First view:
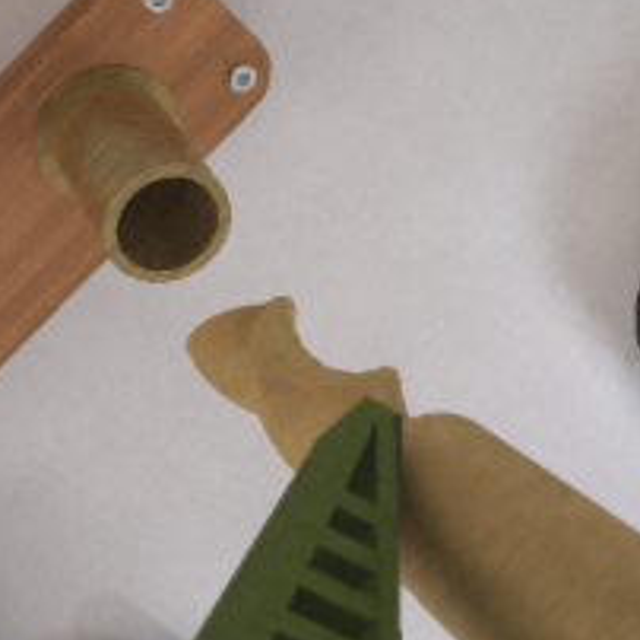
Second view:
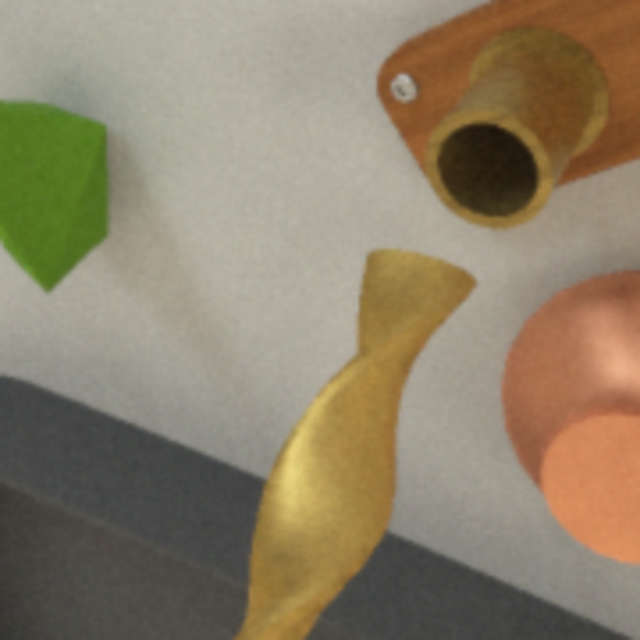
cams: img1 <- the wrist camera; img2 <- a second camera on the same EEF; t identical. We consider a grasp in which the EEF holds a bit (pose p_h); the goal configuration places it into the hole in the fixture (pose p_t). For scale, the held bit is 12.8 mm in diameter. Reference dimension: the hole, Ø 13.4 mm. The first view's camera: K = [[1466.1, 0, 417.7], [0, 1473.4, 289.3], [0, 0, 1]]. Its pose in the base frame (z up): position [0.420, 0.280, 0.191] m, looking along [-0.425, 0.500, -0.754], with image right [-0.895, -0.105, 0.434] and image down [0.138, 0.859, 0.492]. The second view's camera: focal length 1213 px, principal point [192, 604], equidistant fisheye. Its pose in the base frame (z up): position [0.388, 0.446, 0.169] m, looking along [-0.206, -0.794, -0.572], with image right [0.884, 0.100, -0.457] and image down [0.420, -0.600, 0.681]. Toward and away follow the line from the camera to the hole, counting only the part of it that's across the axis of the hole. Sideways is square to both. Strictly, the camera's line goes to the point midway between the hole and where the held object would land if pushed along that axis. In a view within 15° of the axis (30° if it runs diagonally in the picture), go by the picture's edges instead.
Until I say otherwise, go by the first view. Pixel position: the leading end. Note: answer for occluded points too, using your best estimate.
[239, 332]
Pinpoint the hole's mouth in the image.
[168, 224]
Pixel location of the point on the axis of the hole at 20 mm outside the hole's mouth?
[221, 304]
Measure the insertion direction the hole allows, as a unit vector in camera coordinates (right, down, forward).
[-0.43, -0.49, 0.75]
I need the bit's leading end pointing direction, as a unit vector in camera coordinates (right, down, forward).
[-0.37, -0.19, 0.91]
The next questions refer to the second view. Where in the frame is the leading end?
[421, 269]
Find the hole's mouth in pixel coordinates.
[487, 170]
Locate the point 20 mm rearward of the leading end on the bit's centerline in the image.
[362, 417]
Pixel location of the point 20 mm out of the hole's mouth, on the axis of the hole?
[439, 243]
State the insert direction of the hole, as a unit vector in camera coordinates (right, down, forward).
[0.46, -0.68, 0.57]
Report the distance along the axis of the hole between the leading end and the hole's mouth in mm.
26.1 mm
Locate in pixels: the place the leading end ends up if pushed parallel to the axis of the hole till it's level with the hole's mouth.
[487, 170]
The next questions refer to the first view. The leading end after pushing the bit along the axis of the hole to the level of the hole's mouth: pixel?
[168, 224]
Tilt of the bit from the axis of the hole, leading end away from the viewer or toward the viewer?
Away
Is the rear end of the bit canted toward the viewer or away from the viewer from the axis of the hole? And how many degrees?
20 degrees toward
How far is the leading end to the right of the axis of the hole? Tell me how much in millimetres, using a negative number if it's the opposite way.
0.0
